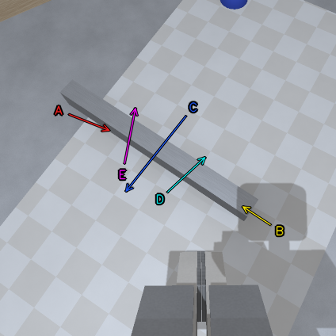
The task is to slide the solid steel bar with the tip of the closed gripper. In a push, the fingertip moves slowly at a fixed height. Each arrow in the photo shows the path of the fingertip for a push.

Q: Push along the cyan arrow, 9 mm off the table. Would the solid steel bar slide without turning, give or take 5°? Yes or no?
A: No
